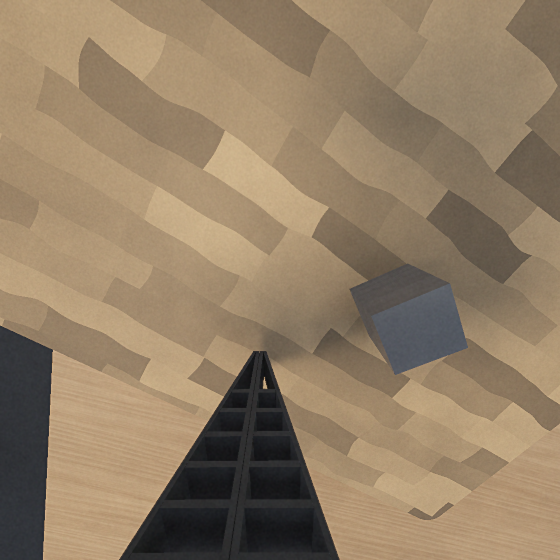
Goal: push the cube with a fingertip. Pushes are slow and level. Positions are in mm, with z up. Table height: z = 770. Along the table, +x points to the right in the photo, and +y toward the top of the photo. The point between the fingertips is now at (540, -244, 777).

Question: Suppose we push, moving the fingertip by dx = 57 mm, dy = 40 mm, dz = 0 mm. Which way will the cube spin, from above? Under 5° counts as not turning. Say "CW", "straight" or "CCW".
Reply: CW

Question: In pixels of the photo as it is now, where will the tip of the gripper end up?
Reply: (391, 285)
